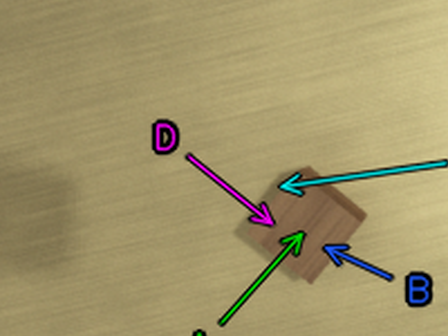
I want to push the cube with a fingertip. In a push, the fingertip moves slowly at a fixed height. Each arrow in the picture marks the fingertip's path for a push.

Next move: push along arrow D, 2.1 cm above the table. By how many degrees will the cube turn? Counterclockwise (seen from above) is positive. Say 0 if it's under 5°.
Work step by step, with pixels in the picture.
The push goes from (188, 156) to (271, 223).
In the picture, it goes mostly right.
The center of mass is at (310, 223).
The push's line passes below the center of mass.
Pushing right, below the center of mass, turns it counterclockwise.
Answer: 17
